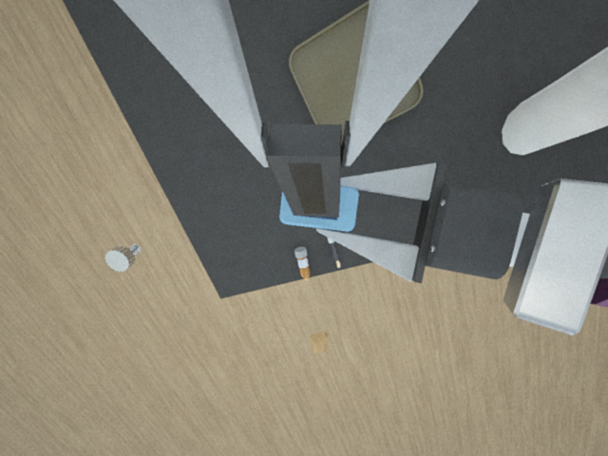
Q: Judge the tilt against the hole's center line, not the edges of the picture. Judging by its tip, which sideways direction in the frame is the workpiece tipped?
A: Right

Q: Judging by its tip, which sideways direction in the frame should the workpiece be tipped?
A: Left

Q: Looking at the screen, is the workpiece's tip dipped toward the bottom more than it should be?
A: Yes

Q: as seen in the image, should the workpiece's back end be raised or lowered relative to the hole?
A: it should be lowered.

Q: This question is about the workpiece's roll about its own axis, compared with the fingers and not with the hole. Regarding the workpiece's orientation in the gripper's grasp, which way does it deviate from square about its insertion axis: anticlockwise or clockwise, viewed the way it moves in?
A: Clockwise

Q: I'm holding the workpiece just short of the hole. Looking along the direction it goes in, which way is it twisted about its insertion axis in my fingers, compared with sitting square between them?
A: Clockwise

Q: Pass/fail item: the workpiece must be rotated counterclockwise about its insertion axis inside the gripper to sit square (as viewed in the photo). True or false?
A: True

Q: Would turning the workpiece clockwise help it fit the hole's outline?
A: Yes.

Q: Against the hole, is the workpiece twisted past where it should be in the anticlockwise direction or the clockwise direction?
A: anticlockwise

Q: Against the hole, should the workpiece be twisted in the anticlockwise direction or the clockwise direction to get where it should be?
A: clockwise
